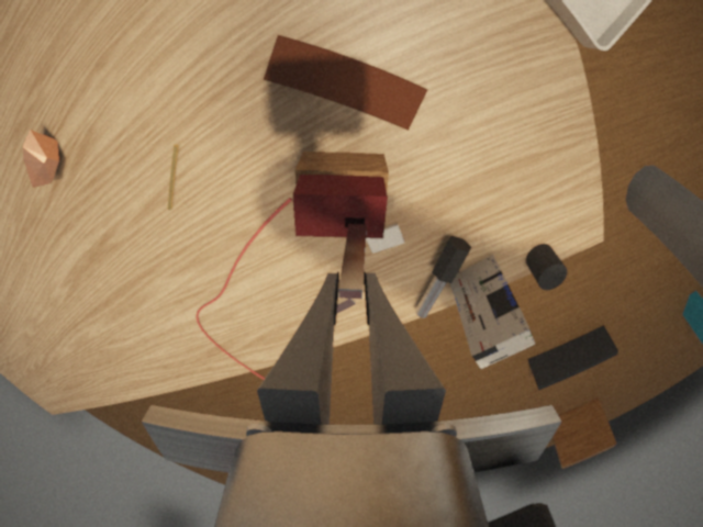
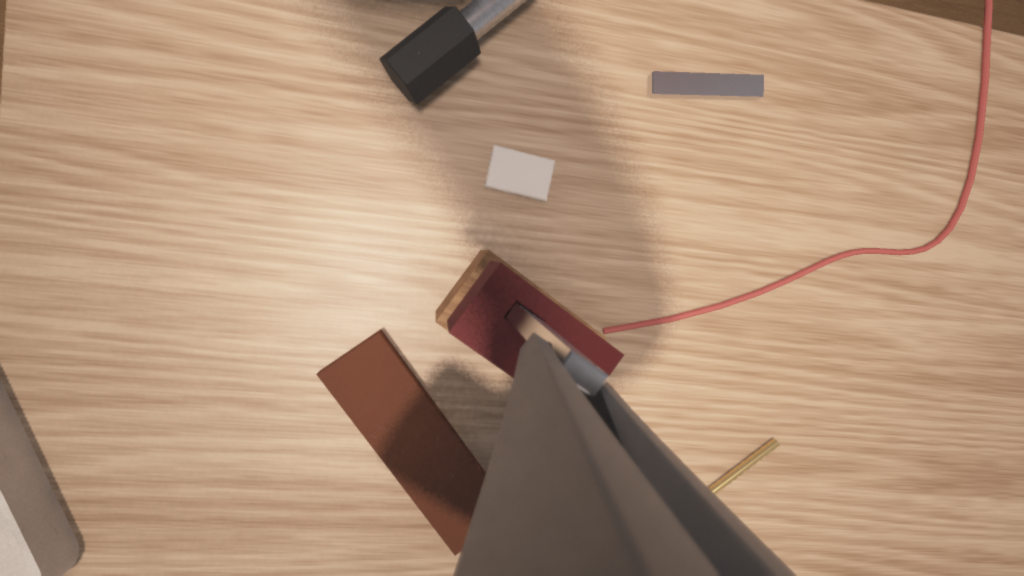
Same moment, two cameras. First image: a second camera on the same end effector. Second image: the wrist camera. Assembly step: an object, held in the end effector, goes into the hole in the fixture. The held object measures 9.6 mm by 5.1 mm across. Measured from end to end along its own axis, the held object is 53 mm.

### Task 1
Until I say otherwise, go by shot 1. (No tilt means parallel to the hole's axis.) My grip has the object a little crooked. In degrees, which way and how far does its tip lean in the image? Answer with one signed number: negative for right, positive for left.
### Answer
-4°

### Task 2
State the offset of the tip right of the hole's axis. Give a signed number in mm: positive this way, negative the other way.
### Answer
1.4

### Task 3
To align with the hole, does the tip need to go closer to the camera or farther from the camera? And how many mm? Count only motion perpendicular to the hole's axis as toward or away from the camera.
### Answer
Closer, 0.1 mm

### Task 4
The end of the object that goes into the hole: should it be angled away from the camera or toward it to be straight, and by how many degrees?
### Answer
Toward the camera, 2°

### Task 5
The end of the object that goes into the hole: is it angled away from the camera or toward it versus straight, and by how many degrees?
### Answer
Away from the camera, 2°

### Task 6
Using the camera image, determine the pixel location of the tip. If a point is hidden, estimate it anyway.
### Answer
(357,228)

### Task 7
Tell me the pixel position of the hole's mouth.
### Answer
(355,223)

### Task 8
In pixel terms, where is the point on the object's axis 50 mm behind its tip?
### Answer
(350,290)

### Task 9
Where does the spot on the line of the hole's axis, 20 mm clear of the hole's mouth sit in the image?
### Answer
(355,244)

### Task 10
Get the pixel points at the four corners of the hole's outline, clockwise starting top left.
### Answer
(345,217), (365,218), (364,228), (344,227)

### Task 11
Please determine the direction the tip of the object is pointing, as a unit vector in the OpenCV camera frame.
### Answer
[0.07, -0.59, 0.81]

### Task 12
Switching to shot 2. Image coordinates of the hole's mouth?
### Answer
(524,319)

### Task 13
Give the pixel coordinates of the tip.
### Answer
(523,318)

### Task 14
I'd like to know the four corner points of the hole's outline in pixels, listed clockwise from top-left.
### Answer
(516,300), (544,321), (532,338), (503,317)

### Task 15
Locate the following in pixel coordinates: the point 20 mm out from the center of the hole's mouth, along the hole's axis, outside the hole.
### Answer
(538,329)

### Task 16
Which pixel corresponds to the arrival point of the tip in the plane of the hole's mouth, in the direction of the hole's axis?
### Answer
(520,316)

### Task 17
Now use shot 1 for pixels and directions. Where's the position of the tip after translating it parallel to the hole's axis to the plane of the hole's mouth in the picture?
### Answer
(357,223)

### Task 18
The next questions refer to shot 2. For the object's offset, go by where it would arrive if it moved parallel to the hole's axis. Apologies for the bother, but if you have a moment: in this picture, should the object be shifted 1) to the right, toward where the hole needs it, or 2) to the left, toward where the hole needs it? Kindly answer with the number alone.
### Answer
1

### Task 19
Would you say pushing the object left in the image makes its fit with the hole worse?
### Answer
Yes

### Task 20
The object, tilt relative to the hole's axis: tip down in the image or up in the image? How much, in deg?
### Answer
Up, 4°

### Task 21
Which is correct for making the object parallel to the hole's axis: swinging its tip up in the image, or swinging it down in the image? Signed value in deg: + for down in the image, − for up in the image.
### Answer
4
